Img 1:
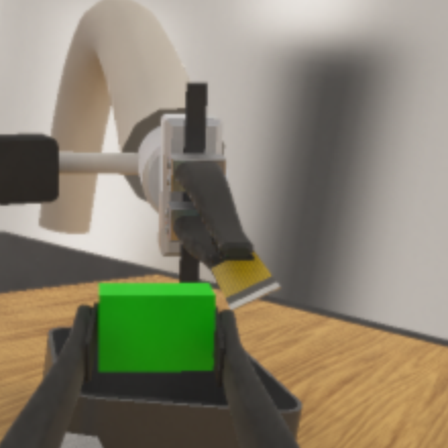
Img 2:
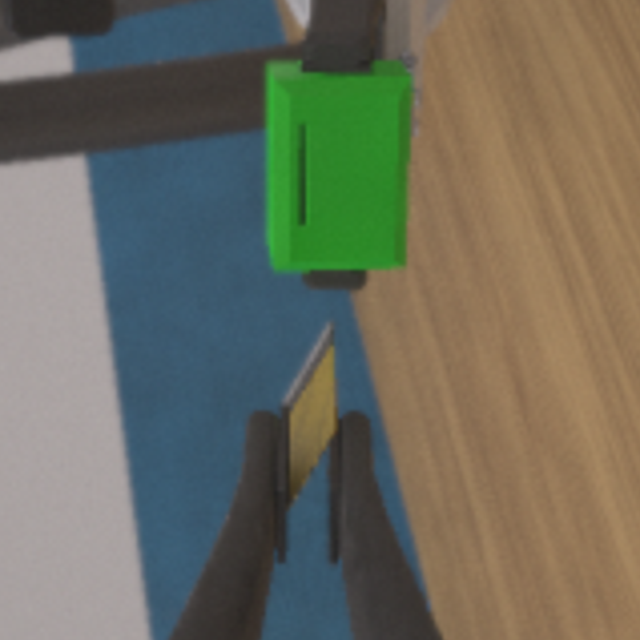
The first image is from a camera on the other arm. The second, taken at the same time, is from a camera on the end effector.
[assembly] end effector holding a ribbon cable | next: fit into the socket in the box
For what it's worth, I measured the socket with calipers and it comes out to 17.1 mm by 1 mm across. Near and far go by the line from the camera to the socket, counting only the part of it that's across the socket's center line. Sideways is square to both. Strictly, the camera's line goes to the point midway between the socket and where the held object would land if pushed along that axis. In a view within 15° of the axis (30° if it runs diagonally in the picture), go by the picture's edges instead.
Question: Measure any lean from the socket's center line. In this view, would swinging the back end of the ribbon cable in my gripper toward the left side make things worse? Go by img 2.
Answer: Yes

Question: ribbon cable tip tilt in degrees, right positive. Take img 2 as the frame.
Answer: 5

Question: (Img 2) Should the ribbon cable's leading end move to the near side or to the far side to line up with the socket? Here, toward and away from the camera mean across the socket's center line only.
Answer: Near side

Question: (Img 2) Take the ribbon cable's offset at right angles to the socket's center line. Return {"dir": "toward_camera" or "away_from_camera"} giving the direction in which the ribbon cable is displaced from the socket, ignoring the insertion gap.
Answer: {"dir": "away_from_camera"}

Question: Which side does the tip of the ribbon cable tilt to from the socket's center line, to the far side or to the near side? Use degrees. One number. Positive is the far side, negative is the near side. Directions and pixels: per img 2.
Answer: 1

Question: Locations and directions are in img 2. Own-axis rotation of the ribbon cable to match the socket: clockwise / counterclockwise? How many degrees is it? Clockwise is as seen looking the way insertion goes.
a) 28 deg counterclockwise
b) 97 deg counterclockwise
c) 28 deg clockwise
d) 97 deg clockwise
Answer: a

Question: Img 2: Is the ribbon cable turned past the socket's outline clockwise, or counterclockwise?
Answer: clockwise

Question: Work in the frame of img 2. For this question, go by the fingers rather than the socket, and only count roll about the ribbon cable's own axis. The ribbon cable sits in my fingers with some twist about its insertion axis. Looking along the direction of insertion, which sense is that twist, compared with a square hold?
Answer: Clockwise

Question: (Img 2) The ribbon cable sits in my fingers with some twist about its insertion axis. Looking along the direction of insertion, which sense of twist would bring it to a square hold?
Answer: Counterclockwise
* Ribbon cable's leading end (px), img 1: [255, 299]
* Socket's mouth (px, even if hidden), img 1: [150, 296]
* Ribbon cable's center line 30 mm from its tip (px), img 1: [237, 267]
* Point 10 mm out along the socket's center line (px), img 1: [148, 287]
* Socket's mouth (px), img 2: [303, 175]
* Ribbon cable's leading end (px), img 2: [308, 360]
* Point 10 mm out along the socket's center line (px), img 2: [309, 193]
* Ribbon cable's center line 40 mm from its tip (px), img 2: [307, 475]
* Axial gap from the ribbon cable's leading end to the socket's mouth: 0.05 cm
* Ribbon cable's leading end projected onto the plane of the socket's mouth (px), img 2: [308, 359]
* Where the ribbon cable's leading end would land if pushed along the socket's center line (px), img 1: [256, 299]

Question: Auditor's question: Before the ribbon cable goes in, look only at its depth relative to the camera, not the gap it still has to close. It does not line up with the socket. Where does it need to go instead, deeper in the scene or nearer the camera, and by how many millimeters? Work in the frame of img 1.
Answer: Nearer the camera, 16.5 mm

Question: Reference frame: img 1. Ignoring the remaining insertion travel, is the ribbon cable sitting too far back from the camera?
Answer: Yes.

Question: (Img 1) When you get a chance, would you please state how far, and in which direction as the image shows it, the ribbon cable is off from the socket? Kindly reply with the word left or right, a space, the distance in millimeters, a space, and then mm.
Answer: right 28.1 mm
